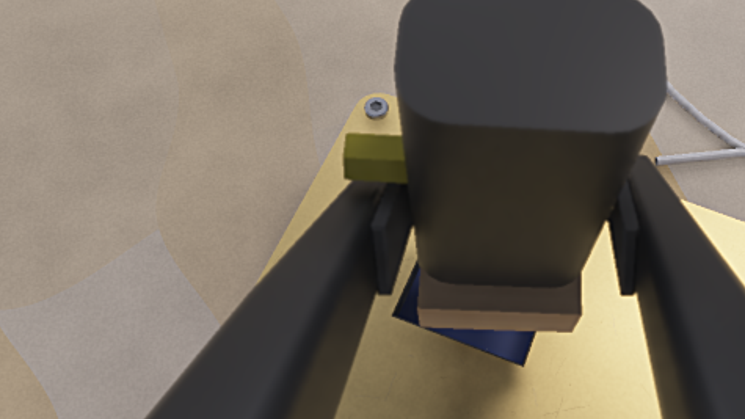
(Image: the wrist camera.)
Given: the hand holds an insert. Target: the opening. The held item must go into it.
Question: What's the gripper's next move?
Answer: Swing the insert's tail end 2° to the far side, pivoting on its tip. Twist it 19° clockwise, as seen from its tail end. Shift the insert 2.8 mm left and 2.1 mm to the far side. Then guide it straight in.

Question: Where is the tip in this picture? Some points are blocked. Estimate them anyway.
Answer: (498, 260)

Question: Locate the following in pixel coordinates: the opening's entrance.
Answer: (482, 278)

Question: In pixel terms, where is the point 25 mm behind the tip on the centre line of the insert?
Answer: (505, 214)

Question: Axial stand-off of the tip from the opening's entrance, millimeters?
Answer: 18.5 mm

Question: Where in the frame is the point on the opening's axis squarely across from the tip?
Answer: (486, 248)
